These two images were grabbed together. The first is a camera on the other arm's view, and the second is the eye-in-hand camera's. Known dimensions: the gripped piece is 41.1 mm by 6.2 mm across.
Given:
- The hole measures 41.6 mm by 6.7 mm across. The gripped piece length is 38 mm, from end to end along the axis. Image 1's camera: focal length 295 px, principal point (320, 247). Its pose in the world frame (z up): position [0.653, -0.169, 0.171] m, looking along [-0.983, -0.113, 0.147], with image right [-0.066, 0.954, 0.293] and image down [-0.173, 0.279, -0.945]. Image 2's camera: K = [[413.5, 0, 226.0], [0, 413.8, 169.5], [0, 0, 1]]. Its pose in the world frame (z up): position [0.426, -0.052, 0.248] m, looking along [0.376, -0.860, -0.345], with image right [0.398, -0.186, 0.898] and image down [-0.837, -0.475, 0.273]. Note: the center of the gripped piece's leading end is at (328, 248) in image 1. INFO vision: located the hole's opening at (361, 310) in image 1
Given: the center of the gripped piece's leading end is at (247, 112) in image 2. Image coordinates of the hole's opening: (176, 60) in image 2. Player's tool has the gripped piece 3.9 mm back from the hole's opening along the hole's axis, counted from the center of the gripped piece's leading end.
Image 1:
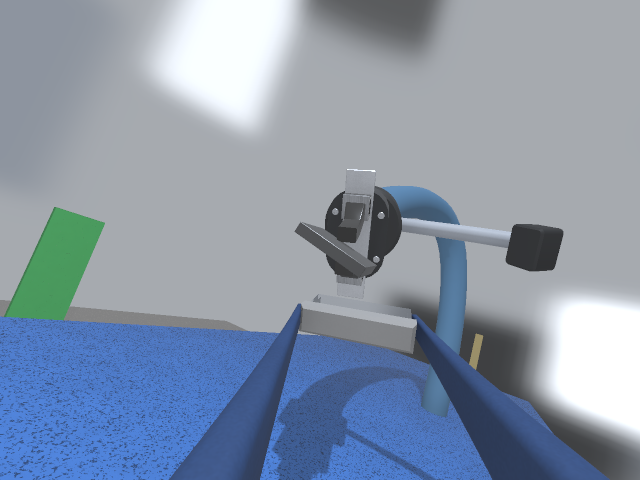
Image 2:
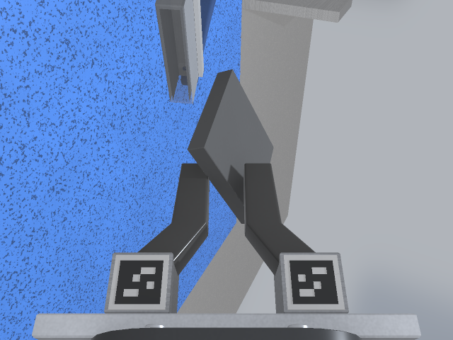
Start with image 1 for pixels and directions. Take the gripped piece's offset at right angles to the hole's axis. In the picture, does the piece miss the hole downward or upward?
It misses upward in the picture.

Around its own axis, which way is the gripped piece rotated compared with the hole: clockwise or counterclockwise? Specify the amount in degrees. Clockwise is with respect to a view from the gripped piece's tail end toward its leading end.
counterclockwise, 26.8 deg

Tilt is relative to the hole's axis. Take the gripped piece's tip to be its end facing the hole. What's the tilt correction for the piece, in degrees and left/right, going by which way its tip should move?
3.0° right

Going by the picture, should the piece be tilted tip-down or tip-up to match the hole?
tip-down

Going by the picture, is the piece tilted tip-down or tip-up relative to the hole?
tip-up

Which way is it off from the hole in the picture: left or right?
Left

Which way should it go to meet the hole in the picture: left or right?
Right

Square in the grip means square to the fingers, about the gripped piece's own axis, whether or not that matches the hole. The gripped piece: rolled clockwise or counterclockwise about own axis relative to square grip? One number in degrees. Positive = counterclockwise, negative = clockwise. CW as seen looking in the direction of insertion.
26.1

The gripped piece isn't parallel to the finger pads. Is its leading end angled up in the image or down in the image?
up
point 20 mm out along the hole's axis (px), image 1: (366, 298)
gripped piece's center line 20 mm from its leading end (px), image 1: (338, 249)
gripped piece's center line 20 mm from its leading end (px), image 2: (236, 150)
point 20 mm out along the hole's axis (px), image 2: (165, 101)
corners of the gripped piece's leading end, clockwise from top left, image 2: (217, 72), (232, 68), (273, 146), (260, 148)
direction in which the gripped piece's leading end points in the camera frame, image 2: [0.23, -0.76, 0.60]
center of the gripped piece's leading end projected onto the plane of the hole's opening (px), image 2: (248, 104)
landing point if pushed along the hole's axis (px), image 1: (326, 249)

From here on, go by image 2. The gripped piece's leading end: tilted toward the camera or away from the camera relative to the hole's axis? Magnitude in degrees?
away, 2.6 deg

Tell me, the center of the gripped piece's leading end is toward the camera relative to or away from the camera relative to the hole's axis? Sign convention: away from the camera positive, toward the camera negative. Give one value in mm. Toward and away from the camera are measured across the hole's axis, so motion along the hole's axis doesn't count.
16

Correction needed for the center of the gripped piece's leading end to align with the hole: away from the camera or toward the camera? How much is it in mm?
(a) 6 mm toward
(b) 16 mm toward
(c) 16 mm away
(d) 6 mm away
b
